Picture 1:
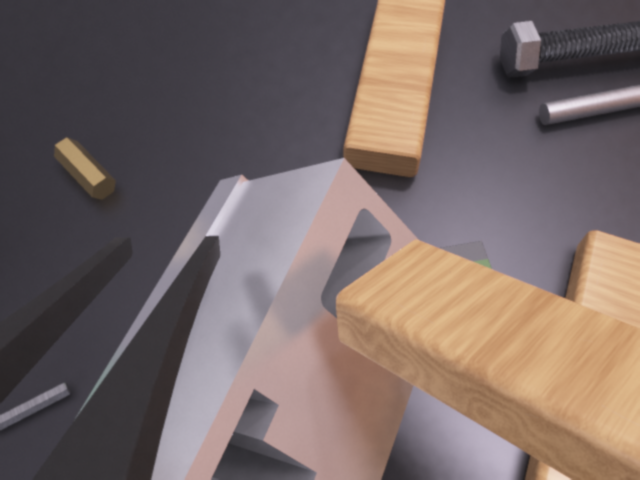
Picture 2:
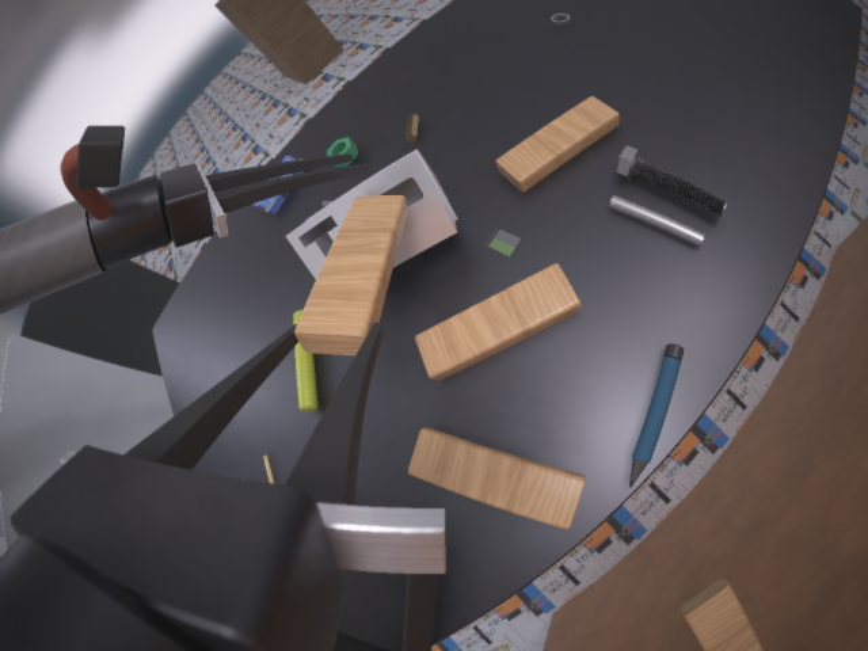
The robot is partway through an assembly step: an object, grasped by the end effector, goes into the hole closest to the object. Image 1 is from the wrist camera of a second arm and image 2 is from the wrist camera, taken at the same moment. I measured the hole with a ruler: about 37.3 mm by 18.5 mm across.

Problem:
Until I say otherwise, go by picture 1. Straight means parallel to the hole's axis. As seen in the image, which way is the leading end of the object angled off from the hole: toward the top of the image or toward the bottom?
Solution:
top

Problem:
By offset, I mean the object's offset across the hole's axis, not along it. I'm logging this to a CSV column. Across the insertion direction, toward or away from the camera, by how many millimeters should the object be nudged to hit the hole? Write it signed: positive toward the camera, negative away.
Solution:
-7.8

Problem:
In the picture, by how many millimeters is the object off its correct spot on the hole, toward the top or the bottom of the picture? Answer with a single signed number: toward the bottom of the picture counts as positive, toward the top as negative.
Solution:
+6.4 mm

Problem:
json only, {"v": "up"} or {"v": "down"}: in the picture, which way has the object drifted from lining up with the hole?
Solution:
{"v": "down"}

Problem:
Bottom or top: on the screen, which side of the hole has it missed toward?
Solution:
bottom

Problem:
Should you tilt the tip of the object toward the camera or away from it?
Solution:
away

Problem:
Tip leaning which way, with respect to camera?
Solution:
Toward the camera.

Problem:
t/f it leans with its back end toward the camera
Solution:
false

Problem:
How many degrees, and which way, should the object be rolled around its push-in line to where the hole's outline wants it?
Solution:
28° counterclockwise.

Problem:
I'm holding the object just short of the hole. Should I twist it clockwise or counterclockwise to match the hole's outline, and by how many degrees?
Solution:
Counterclockwise, 28 degrees.
